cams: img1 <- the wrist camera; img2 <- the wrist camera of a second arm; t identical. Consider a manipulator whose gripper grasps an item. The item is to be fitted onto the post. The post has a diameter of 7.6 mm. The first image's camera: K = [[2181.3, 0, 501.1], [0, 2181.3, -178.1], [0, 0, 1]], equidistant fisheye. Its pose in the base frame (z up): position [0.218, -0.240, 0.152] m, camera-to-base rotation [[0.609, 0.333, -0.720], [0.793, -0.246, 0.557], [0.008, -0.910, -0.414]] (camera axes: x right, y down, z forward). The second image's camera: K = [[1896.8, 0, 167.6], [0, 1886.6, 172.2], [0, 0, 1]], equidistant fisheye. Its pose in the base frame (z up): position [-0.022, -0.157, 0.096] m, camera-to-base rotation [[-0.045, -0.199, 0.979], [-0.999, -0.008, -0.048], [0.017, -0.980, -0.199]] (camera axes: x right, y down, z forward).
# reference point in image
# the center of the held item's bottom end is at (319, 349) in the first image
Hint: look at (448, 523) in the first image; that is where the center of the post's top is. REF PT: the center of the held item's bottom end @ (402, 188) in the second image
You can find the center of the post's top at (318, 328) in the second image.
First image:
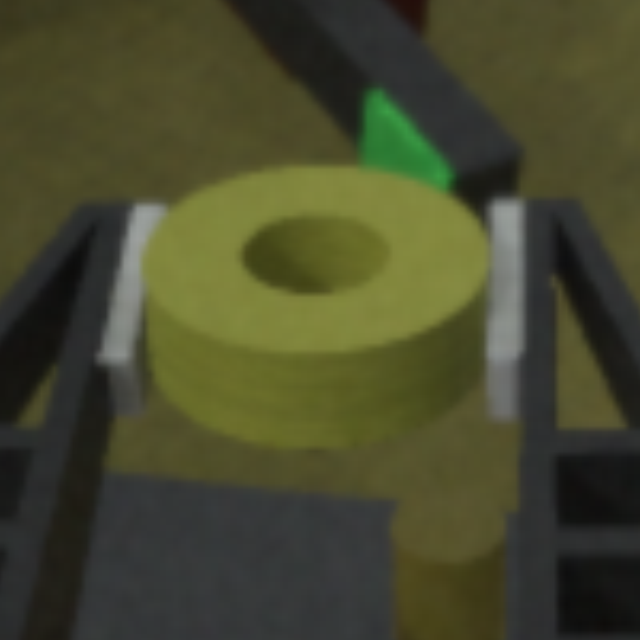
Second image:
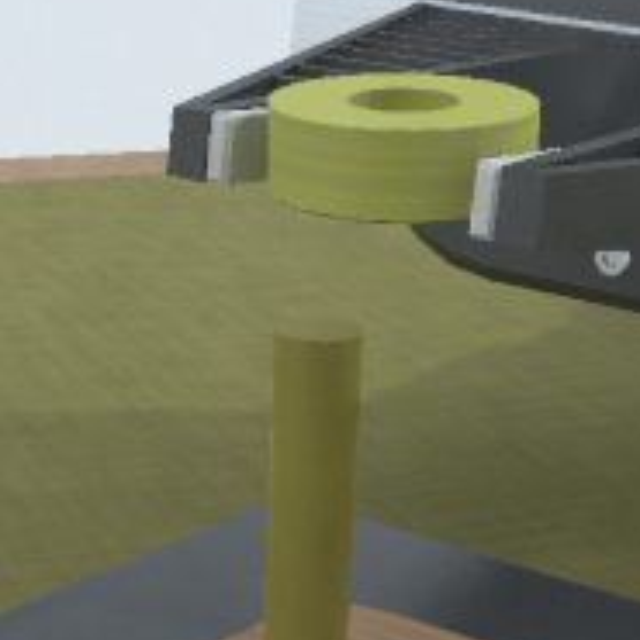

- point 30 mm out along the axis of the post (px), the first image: (445, 148)
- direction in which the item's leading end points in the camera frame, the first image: [-0.01, 0.93, 0.36]
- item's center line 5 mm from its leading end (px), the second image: (403, 128)
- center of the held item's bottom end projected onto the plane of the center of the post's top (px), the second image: (394, 349)
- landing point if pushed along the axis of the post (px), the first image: (327, 505)
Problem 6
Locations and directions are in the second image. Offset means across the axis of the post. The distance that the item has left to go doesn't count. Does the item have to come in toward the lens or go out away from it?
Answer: out
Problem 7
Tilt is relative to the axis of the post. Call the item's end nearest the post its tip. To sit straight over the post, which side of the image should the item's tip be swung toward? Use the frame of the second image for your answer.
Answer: Left
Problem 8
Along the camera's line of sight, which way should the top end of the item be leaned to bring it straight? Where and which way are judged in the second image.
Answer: Away from the camera
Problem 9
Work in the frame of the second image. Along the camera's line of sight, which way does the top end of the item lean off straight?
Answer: Toward the camera
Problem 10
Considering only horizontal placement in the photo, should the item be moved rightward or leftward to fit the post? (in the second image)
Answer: It should be moved leftward.
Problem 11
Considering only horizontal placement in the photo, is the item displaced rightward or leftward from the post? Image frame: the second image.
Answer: It's displaced rightward.
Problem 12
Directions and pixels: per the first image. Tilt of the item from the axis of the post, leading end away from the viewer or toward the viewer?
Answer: toward
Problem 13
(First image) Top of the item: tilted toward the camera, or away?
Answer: Away
